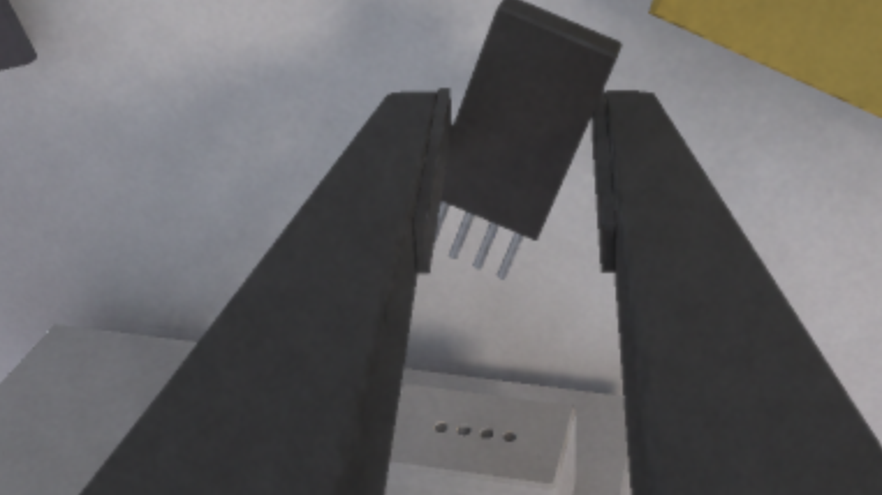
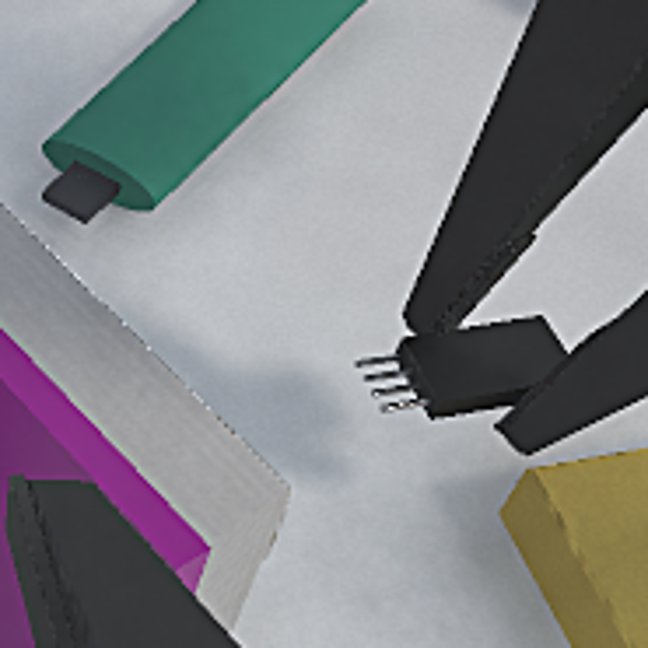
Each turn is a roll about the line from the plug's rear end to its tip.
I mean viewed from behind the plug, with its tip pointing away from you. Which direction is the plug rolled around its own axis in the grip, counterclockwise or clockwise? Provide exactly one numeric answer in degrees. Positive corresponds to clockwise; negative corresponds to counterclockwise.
12

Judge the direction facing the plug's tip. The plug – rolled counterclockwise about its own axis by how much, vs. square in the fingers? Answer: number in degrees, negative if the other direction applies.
12

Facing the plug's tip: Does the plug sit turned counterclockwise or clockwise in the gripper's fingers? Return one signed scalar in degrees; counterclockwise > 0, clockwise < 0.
12
